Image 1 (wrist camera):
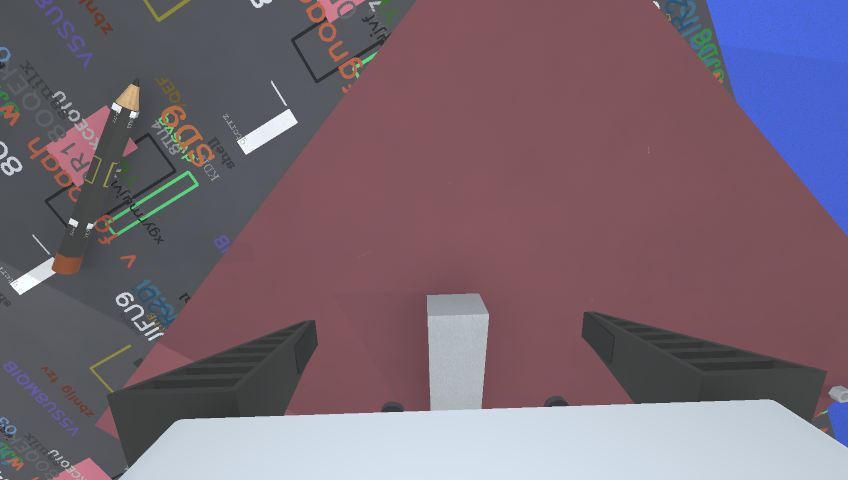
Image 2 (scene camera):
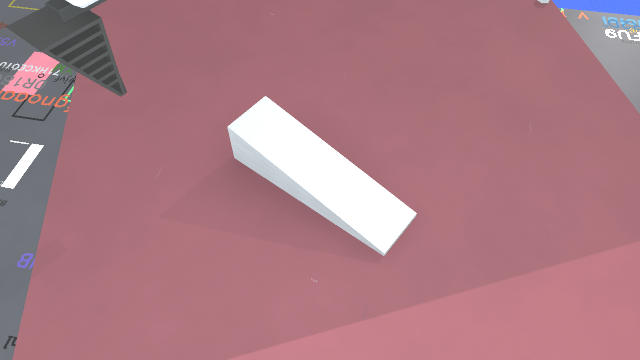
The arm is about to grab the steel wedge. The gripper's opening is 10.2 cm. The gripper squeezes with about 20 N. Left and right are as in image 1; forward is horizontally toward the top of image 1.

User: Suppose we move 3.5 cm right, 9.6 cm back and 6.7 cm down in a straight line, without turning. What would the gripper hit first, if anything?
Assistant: Nothing
